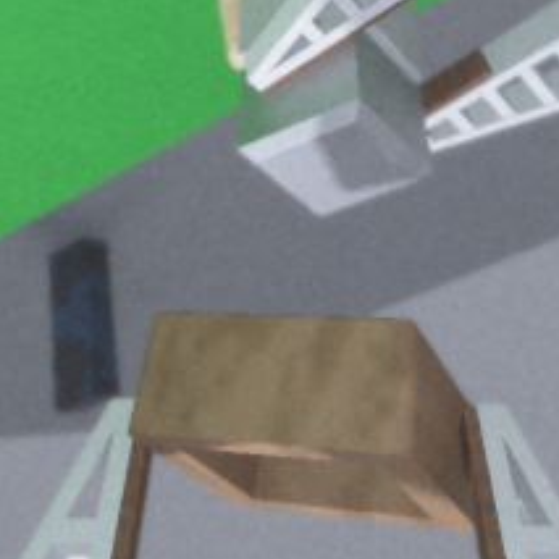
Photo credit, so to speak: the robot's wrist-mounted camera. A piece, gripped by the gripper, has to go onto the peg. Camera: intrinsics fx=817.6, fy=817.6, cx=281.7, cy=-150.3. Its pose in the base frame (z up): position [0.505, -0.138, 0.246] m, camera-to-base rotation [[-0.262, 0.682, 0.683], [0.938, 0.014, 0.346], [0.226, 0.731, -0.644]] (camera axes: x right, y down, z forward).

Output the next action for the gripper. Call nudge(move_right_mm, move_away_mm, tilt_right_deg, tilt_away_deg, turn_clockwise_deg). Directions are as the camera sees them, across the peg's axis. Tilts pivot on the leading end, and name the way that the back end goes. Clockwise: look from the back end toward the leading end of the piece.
nudge(3.3, 5.1, 8, -6, -15)
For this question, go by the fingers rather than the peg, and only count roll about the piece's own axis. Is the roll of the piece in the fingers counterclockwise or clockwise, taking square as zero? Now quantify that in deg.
counterclockwise, 19 degrees
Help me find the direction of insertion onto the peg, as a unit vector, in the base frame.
[0.15, 0.28, -0.95]
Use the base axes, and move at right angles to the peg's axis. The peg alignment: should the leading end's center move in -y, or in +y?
+y
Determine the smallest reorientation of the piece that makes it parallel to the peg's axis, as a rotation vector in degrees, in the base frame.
[-6, -8, -3]
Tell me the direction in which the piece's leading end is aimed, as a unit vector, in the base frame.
[0.00, 0.38, -0.93]
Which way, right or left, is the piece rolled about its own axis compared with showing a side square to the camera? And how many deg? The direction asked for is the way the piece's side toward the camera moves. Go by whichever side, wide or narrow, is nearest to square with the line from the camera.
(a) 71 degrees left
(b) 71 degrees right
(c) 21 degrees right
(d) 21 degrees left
d
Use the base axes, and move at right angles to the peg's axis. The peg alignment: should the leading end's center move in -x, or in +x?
+x
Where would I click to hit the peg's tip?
[337, 171]
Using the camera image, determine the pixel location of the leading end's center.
[320, 363]
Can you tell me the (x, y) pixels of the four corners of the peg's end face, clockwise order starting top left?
[254, 162], [355, 121], [417, 180], [320, 216]
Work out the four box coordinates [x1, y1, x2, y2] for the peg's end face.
[254, 121, 417, 216]
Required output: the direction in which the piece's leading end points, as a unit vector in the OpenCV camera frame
[0.15, -0.67, 0.73]
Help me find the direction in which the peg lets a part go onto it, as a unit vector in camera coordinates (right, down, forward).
[0.01, -0.59, 0.81]
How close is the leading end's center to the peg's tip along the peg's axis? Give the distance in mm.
29.3 mm
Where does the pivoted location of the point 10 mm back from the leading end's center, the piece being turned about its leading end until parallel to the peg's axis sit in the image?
[323, 460]
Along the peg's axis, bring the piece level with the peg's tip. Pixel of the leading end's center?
[315, 152]
